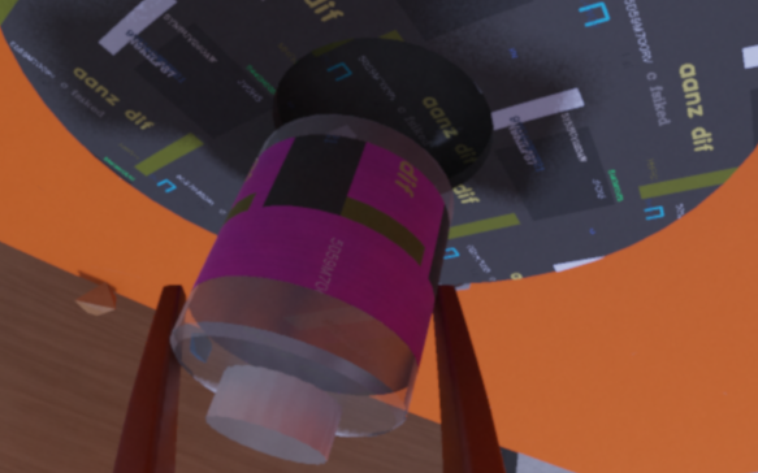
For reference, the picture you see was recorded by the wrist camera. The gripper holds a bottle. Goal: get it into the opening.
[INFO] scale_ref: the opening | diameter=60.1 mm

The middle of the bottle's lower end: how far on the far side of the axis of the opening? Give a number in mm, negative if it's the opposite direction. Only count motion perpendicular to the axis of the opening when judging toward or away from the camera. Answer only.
+17.6
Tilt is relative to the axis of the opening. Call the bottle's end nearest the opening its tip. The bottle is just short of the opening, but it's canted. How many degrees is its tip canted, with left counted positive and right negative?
-6°
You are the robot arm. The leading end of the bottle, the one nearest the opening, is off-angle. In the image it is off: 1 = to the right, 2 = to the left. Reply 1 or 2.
1
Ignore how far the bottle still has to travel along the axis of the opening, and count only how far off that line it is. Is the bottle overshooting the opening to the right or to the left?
left
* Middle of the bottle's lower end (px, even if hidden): [355, 187]
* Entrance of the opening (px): [381, 130]
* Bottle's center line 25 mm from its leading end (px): [330, 256]
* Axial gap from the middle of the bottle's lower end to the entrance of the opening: 7.1 mm
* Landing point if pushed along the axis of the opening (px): [359, 169]
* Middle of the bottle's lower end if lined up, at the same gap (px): [377, 148]
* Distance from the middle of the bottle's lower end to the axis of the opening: 18.1 mm
